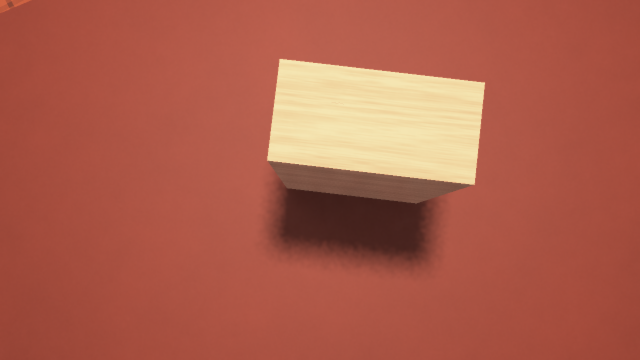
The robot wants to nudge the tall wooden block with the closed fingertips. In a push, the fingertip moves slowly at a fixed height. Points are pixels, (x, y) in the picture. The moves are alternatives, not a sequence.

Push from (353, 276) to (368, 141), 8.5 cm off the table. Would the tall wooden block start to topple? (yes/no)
yes

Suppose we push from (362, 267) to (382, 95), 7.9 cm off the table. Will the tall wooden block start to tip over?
Yes.
